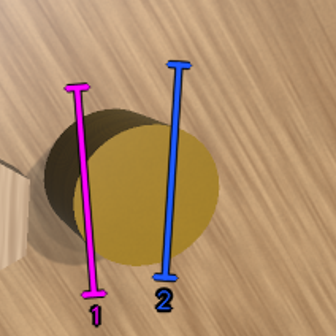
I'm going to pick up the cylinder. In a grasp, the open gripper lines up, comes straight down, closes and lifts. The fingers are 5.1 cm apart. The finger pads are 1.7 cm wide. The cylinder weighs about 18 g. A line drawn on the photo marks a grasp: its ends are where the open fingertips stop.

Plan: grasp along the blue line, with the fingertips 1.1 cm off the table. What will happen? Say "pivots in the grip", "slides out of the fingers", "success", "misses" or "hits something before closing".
success
